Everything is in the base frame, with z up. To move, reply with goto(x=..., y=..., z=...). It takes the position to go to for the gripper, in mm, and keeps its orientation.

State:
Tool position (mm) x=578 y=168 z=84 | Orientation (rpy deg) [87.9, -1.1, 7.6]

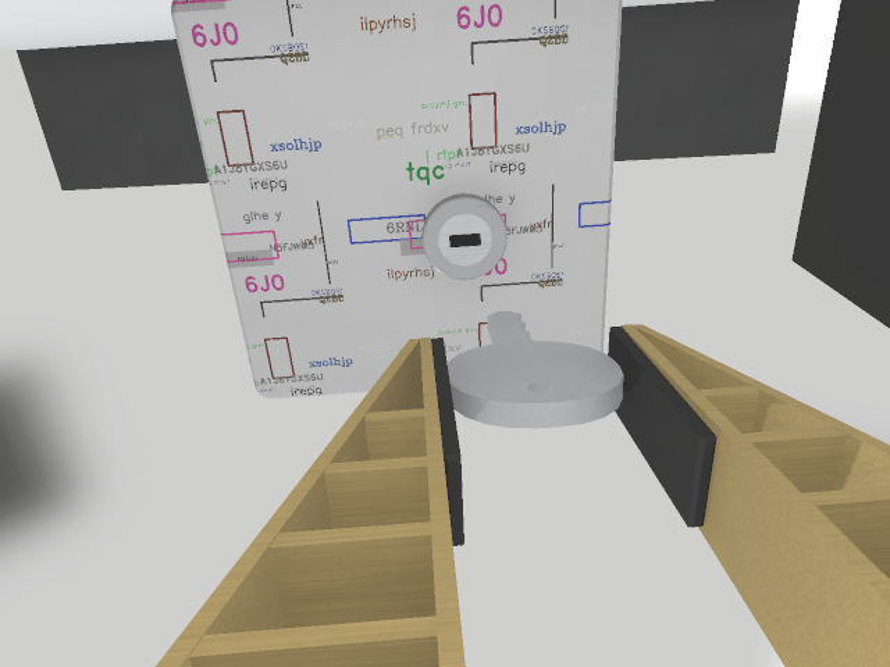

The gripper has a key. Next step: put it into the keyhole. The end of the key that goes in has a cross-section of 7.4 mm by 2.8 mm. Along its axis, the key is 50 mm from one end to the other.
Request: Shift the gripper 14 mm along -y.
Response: goto(x=578, y=154, z=84)
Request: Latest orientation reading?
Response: [87.9, -1.1, 7.6]
